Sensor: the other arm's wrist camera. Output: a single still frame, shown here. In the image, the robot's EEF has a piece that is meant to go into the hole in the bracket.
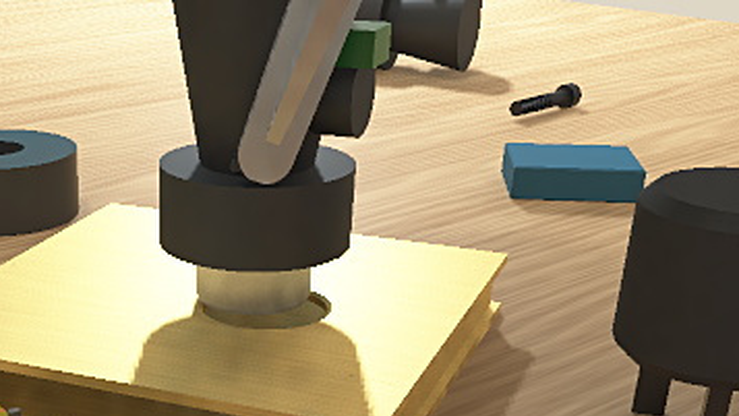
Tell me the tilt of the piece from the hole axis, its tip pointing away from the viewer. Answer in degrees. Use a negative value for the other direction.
0
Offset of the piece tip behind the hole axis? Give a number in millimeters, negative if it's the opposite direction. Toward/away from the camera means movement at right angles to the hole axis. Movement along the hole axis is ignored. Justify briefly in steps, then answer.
Tip at (252, 295), hole at (265, 305)
Gap along the axis ≈ 0.5 mm
Pushed straight in, it lands at (252, 297)
Its miss has a component of 7.0 px away from the viewer
Scale that way ≈ 1.58 px/mm
Offset = 7.0 / 1.58 = 4.4 mm
So: 4.4
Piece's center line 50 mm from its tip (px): (260, 59)
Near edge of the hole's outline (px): (264, 328)
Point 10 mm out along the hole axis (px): (267, 260)
